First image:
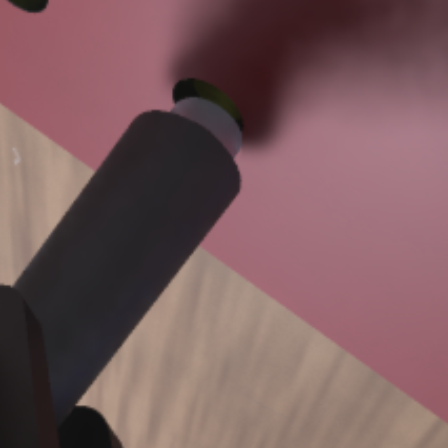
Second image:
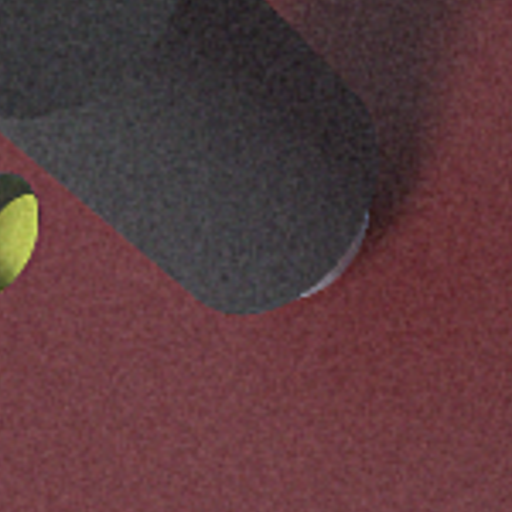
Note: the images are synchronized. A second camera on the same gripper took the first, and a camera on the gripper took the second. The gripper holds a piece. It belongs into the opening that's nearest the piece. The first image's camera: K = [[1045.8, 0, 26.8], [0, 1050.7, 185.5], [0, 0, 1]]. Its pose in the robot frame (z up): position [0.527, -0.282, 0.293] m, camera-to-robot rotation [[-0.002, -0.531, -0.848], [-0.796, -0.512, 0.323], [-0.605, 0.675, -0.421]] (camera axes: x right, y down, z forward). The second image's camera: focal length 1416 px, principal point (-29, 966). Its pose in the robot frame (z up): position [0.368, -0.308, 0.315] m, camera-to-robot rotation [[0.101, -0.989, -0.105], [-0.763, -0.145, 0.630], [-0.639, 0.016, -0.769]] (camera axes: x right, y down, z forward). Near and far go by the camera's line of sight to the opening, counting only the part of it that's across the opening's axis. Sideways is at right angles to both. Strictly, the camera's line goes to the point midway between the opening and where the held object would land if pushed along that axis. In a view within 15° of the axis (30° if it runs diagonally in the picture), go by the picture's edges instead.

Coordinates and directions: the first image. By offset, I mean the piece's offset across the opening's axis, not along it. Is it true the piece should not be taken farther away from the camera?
Yes
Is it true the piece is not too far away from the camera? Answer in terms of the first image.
No
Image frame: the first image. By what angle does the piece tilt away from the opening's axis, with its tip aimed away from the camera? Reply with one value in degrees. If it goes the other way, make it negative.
1
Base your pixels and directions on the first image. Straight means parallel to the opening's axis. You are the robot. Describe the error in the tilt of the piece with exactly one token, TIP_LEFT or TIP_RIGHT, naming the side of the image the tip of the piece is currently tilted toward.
TIP_LEFT
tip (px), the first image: (208, 125)
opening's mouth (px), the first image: (207, 110)
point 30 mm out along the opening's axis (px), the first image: (72, 274)
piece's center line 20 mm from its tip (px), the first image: (127, 234)
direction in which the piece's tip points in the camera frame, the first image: [0.58, -0.69, 0.44]
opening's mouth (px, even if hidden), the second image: (301, 216)
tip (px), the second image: (305, 230)
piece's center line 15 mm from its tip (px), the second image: (211, 142)
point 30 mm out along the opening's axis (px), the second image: (72, 21)
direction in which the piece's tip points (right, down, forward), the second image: [0.61, -0.02, 0.79]
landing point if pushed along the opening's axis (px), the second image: (311, 235)
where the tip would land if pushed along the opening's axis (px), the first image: (212, 121)
